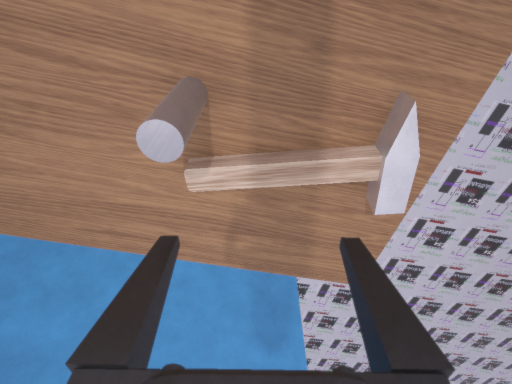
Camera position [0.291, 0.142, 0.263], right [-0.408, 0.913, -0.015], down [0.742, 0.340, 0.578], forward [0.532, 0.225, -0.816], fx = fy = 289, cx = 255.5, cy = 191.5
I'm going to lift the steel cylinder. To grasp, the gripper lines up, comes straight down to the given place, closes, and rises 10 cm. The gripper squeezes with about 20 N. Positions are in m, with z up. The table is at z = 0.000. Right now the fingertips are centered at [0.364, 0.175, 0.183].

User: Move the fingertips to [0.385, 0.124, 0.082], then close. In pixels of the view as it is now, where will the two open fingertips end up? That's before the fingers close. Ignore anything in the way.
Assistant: [132, 129] and [224, 130]

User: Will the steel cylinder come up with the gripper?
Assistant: Yes
